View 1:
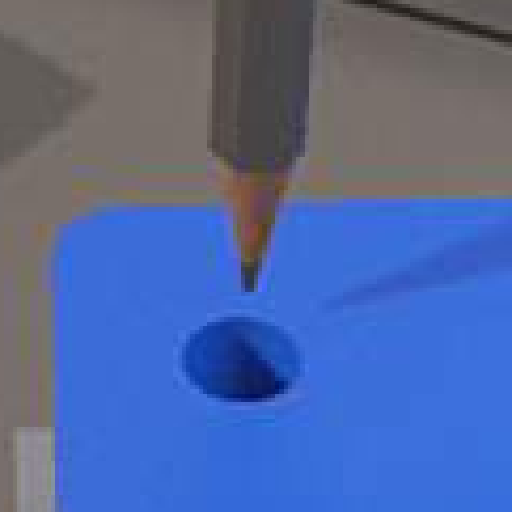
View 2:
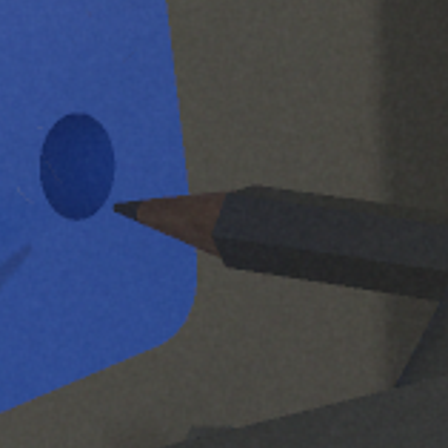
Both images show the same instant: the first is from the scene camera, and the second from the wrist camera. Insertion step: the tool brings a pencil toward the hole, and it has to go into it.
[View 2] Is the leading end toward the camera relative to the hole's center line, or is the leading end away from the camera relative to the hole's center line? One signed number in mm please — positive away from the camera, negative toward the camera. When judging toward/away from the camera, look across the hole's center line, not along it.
-0.1

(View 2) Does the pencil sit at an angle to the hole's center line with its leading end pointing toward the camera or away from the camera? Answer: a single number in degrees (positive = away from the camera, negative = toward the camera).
1

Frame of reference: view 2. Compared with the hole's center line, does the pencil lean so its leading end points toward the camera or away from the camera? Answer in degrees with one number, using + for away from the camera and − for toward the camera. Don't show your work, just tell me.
1

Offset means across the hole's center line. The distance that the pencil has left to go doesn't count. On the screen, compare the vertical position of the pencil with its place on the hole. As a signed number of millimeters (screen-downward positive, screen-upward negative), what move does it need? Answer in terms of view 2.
-4.0 mm

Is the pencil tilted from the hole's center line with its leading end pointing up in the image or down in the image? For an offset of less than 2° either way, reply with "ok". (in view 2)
up
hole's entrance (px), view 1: (242, 359)
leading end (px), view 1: (248, 290)
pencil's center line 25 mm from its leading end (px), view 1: (263, 39)
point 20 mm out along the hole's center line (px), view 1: (247, 187)
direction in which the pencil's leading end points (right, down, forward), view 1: [-0.17, 0.75, 0.64]
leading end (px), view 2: (115, 207)
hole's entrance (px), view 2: (78, 166)
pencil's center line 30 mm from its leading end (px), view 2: (382, 247)
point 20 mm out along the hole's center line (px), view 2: (253, 157)
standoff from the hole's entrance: 4.4 mm
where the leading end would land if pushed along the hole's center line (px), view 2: (77, 208)
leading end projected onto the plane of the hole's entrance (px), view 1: (247, 327)

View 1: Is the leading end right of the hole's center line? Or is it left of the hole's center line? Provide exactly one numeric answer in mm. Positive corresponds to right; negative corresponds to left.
0.3
